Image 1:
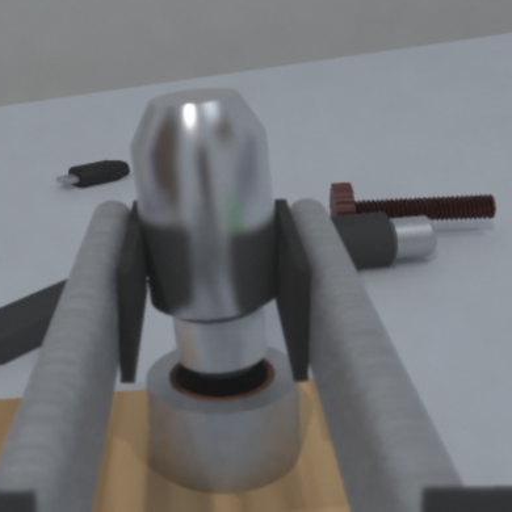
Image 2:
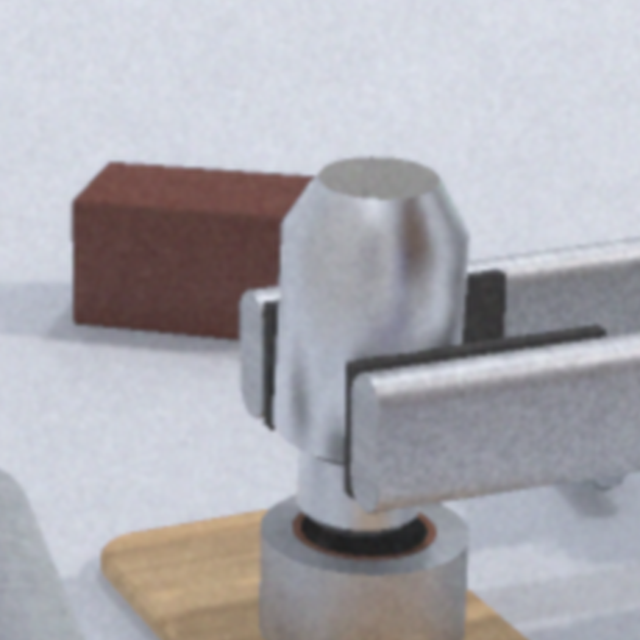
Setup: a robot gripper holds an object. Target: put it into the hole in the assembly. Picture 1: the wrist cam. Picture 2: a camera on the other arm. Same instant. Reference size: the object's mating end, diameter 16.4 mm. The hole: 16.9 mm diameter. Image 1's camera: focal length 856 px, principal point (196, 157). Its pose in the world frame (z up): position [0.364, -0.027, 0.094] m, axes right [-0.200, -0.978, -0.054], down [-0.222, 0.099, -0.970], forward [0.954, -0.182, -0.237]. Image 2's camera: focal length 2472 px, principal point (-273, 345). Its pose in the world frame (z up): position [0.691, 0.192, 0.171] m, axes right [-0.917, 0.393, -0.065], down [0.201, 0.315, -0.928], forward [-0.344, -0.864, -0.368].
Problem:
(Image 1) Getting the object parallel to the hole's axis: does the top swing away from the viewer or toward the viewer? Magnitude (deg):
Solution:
0 degrees
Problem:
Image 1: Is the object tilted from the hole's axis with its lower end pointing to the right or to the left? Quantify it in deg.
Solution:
right, 3 degrees
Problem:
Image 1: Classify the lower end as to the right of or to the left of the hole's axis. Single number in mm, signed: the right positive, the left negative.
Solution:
0.5
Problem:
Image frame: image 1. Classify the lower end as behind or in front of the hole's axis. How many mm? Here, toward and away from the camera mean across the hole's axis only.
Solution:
behind, 0.8 mm
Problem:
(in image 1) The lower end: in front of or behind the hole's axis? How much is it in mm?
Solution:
behind, 0.8 mm
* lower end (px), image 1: (223, 362)
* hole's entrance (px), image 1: (221, 374)
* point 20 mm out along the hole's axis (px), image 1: (216, 269)
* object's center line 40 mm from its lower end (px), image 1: (199, 148)
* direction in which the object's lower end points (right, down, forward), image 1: [0.11, 0.96, 0.24]
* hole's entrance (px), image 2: (363, 529)
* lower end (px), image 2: (357, 516)
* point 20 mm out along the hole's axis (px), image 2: (368, 393)
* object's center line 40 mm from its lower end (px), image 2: (374, 243)
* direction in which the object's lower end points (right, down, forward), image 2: [0.05, 0.91, 0.42]
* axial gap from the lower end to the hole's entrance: 1.8 mm
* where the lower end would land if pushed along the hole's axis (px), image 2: (356, 528)
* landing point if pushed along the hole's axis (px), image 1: (224, 371)
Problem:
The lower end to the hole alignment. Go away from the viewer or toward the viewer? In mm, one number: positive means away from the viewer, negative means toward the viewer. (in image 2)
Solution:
-0.1
